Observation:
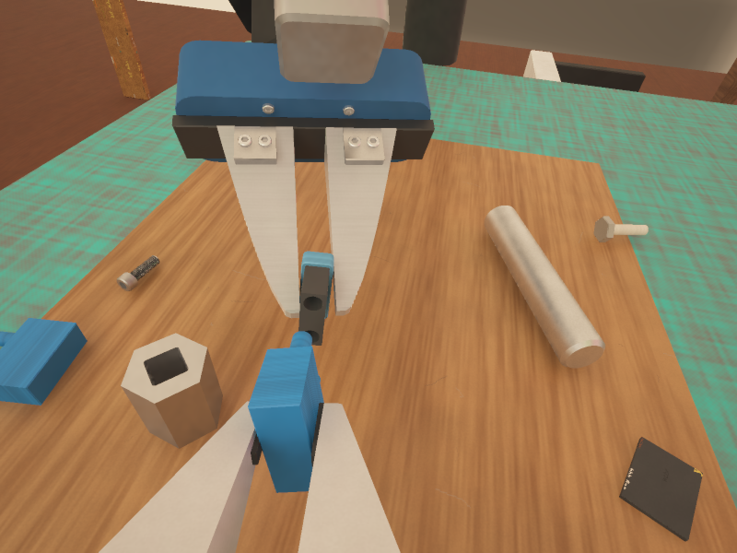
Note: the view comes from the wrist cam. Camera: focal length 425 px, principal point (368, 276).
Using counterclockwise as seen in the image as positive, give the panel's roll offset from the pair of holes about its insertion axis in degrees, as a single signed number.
14
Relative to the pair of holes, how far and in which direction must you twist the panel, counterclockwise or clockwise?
Twist it 14° clockwise.
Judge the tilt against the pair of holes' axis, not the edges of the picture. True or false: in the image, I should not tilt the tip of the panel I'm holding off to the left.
False
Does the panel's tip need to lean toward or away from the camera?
It needs to lean toward the camera.
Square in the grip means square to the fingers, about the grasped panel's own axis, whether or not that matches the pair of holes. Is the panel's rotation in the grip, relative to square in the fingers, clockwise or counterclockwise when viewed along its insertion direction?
Counterclockwise
